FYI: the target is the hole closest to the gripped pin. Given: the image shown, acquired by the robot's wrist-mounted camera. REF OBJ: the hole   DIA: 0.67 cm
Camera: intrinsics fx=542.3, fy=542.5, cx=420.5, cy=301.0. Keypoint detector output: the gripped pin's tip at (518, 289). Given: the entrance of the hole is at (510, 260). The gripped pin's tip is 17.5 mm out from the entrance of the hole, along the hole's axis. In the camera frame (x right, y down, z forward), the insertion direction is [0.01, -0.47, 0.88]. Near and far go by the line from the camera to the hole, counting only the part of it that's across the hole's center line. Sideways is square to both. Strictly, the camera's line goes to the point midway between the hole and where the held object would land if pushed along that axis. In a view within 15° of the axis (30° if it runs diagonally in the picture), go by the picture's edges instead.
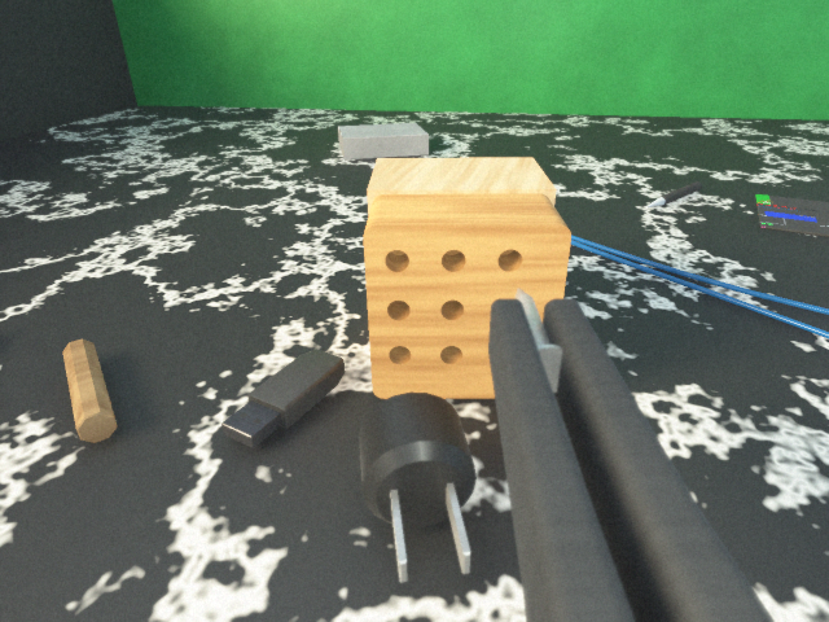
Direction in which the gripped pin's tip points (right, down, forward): [0.00, -0.47, 0.88]
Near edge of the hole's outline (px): (506, 250)
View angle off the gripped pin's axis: 29°
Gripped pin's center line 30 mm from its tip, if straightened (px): (541, 357)

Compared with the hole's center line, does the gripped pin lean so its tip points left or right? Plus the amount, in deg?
0°
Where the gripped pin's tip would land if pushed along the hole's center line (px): (509, 260)
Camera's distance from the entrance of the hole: 15.3 cm
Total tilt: 0°
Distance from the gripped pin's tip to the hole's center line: 0.3 mm
